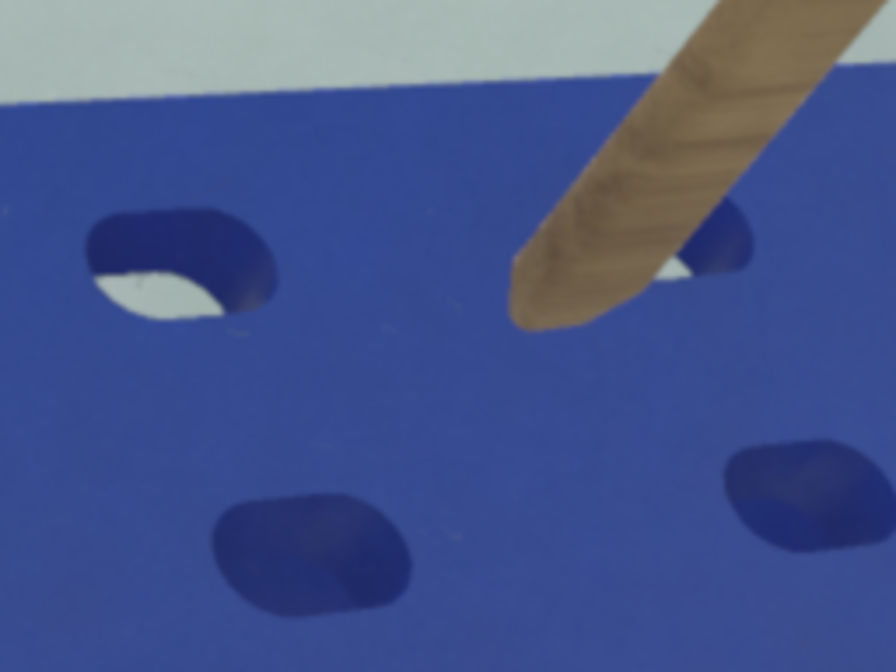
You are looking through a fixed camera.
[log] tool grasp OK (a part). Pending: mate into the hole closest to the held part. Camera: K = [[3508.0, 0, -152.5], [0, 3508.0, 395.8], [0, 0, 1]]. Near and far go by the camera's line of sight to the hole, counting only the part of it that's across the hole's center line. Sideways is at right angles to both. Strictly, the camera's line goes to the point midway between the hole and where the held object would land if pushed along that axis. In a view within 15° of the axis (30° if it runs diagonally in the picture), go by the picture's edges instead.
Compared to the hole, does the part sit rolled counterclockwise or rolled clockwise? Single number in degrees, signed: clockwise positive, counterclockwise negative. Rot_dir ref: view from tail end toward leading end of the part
-3
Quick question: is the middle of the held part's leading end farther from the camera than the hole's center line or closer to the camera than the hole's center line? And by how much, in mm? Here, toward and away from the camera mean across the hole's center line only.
3.4 mm farther
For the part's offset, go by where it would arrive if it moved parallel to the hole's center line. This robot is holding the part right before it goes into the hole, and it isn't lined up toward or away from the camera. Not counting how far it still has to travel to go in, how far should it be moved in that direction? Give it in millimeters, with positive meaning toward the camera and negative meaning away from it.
+3.4 mm
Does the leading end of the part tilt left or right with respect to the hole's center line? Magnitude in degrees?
0°
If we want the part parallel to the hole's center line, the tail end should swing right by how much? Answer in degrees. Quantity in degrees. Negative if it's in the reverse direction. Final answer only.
0
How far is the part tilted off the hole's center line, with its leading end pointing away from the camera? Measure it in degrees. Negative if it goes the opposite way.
0
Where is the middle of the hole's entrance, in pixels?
(312, 554)
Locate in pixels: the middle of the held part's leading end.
(549, 312)
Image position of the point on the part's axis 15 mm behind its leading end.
(673, 159)
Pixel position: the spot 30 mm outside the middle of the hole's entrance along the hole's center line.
(528, 284)
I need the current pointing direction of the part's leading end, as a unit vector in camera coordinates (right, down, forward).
[-0.33, 0.57, 0.76]
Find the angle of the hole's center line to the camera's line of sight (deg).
43
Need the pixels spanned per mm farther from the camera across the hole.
11.1
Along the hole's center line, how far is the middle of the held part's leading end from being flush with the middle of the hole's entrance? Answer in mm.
26.2 mm
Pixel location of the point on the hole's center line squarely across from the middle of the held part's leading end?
(498, 321)
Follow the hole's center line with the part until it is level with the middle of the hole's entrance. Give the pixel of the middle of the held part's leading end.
(360, 543)
